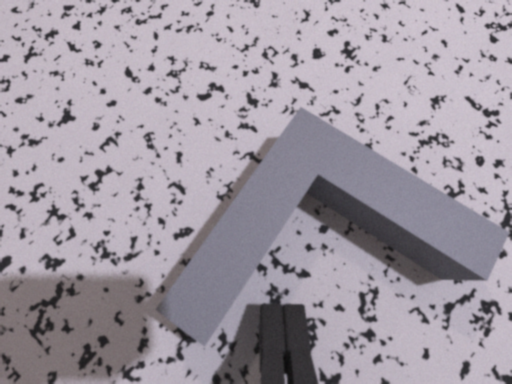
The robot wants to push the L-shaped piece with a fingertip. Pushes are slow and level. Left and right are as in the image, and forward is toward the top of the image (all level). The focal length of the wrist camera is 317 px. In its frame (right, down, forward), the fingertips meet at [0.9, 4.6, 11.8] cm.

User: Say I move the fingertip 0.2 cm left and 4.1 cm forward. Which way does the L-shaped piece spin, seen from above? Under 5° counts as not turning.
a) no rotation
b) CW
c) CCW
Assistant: b

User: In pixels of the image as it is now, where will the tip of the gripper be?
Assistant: [273, 208]

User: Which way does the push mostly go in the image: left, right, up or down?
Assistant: up

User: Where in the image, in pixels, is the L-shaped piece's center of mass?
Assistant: [316, 216]

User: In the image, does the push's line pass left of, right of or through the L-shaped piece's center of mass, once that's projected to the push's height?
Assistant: Left of it

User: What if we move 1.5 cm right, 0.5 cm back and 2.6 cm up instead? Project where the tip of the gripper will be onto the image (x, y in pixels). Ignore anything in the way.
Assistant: [342, 344]
